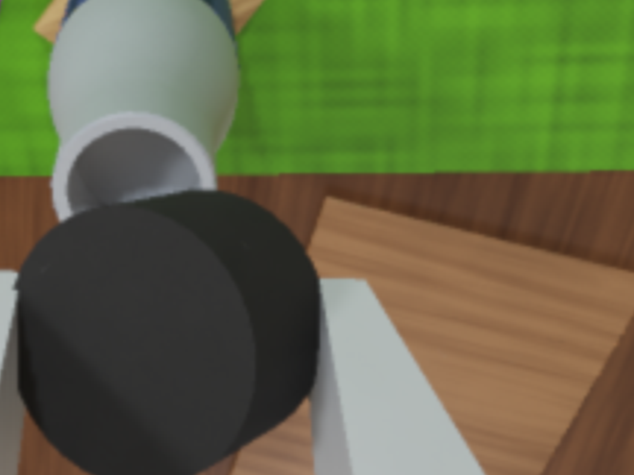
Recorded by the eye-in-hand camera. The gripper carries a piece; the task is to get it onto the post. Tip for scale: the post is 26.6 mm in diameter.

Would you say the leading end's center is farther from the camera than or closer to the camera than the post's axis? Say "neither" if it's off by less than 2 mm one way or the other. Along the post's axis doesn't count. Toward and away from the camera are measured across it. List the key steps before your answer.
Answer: Leading end at (208, 316), post at (134, 191)
Gap along the axis ≈ 50.3 mm
Pushed straight on, it lands at (203, 162)
Its miss has a component of 30.9 px closer to the camera
Scale that way ≈ 5.79 px/mm
Offset = 30.9 / 5.79 = 5.3 mm
Answer: closer
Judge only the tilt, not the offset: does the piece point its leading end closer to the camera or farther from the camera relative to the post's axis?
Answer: farther
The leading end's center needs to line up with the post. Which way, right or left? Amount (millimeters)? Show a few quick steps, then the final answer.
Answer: Leading end at (208, 316), post at (134, 191)
Gap along the axis ≈ 50.3 mm
Pushed straight on, it lands at (203, 162)
Its miss has a component of 68.3 px right
Scale that way ≈ 6.27 px/mm
Offset = 68.3 / 6.27 = 10.9 mm
Answer: 10.9 mm left
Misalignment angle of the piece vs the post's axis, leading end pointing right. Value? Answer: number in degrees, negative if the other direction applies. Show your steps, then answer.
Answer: Leading end at (208, 316)
20 mm back along its center line: (126, 348)
If it were straight, that would be at (211, 405)
The difference has a component of 86.7 px left
At about 9.1 px/mm, that's 86.7 / 9.1 = 9.5 mm
Its tail end leans asin(9.5 / 20) = 28° that way, so its leading end points right
Answer: 28
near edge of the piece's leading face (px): (229, 191)
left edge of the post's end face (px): (55, 189)
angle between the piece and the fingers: 39°
